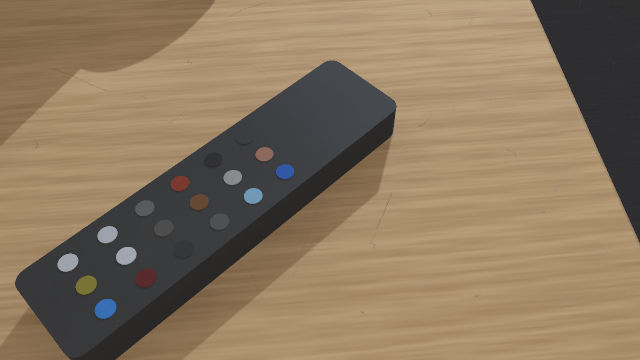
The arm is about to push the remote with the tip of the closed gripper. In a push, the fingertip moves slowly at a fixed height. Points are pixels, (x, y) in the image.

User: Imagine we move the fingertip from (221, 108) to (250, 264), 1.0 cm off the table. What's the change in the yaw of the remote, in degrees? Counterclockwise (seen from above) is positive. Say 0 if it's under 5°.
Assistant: -34
